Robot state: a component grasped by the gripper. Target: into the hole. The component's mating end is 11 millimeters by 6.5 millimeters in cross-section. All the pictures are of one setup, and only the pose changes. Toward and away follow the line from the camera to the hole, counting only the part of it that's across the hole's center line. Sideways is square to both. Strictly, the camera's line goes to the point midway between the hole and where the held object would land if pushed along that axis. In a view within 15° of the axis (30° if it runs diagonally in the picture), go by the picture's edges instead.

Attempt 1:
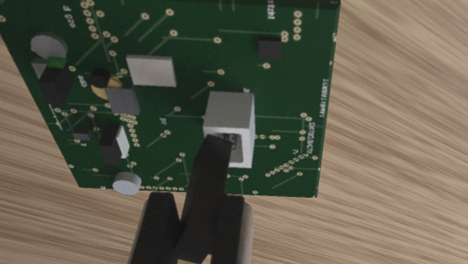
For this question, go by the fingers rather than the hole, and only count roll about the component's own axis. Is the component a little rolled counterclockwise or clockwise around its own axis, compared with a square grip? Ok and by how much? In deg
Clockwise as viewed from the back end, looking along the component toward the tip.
23 degrees clockwise
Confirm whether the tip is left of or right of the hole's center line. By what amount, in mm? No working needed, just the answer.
3.5 mm left
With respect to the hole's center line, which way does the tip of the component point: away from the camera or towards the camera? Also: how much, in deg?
3 degrees away
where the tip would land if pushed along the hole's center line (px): (213,148)

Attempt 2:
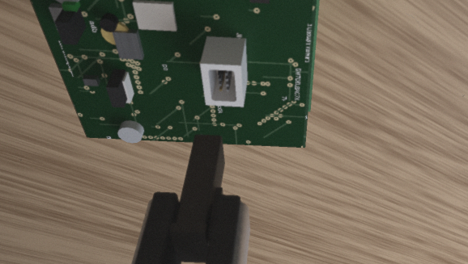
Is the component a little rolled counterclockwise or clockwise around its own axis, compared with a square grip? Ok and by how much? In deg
0 degrees
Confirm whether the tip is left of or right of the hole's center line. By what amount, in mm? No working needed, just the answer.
0.0 mm
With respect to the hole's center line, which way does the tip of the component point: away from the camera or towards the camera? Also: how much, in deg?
0 degrees
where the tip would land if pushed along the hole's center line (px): (222,86)

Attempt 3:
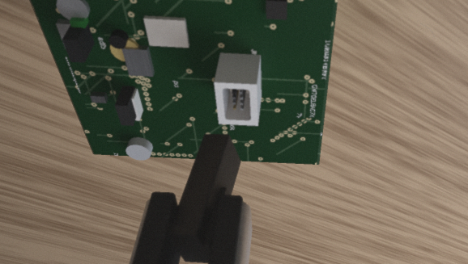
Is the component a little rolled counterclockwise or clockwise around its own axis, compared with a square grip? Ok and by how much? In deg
13 degrees counterclockwise
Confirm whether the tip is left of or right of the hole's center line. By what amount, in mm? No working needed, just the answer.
1.6 mm left
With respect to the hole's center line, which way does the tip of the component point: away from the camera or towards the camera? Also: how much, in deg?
4 degrees towards
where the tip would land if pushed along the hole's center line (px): (230,104)

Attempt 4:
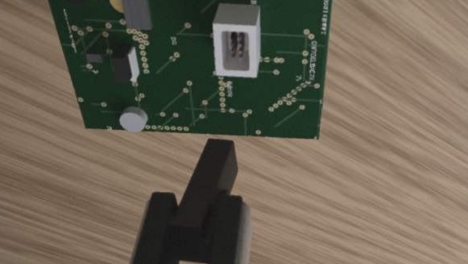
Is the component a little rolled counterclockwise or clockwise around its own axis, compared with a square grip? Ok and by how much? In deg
4 degrees counterclockwise
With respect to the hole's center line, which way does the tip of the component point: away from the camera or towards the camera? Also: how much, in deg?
4 degrees towards
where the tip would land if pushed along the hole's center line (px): (234,103)

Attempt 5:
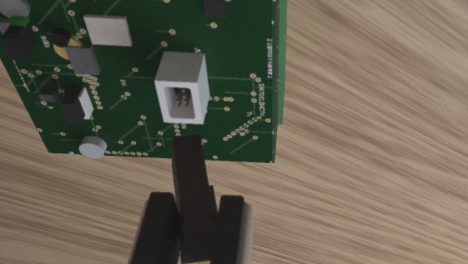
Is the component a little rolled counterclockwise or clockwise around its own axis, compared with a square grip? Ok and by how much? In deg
10 degrees clockwise
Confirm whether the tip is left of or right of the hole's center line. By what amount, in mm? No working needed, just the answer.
4.2 mm right
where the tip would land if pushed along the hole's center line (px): (196,103)

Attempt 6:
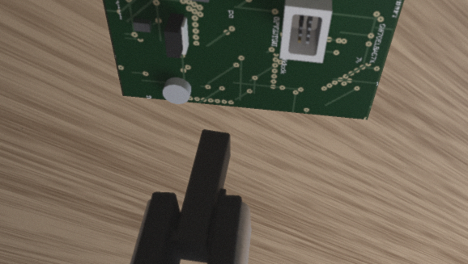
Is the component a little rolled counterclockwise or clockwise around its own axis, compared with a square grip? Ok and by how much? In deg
4 degrees clockwise
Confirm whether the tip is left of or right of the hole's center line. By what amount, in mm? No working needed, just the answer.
17.7 mm left
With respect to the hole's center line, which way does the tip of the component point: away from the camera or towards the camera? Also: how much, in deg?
11 degrees towards
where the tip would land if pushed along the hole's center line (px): (227,88)

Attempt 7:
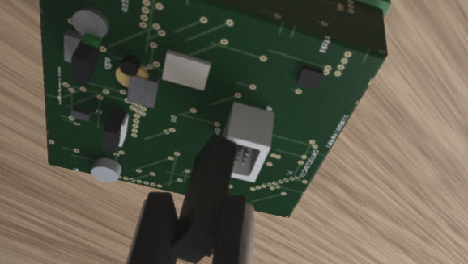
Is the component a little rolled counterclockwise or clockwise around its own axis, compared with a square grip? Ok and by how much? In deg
31 degrees clockwise
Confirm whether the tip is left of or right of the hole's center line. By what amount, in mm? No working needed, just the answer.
6.4 mm left
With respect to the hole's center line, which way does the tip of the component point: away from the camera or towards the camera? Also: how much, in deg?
0 degrees
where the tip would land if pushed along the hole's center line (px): (217,149)
